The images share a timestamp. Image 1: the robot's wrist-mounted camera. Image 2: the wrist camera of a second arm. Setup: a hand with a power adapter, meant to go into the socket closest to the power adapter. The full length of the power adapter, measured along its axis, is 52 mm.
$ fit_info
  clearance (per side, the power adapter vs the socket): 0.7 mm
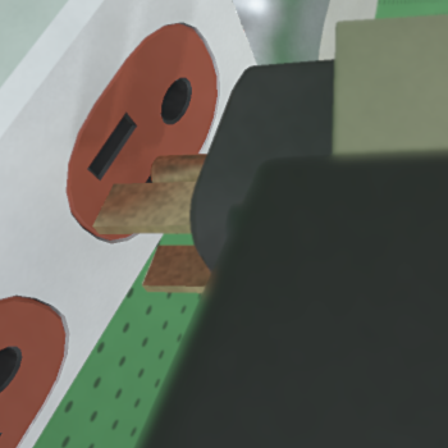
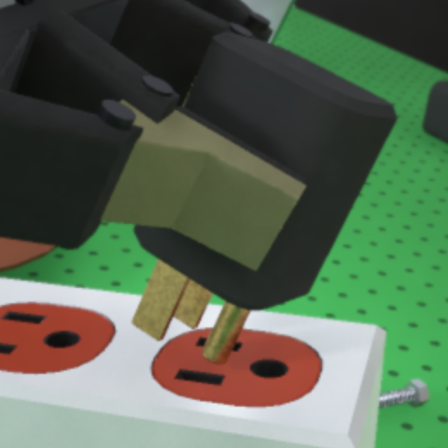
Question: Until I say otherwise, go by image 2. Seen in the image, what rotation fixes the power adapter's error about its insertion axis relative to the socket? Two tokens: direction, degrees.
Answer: anticlockwise 15
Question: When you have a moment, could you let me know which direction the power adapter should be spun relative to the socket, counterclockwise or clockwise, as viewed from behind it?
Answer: Counterclockwise
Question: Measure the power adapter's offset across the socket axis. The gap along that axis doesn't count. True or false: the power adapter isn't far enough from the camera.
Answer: False
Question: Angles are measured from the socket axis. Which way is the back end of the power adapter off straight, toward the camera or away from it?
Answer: Away from the camera, by 4°.
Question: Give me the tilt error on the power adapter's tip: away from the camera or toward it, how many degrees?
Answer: Toward the camera, 4°
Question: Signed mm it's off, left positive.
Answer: 9.1 mm
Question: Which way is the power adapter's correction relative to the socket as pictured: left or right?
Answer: Right
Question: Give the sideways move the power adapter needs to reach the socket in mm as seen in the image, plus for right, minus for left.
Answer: +9.1 mm
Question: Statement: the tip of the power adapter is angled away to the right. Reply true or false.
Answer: false
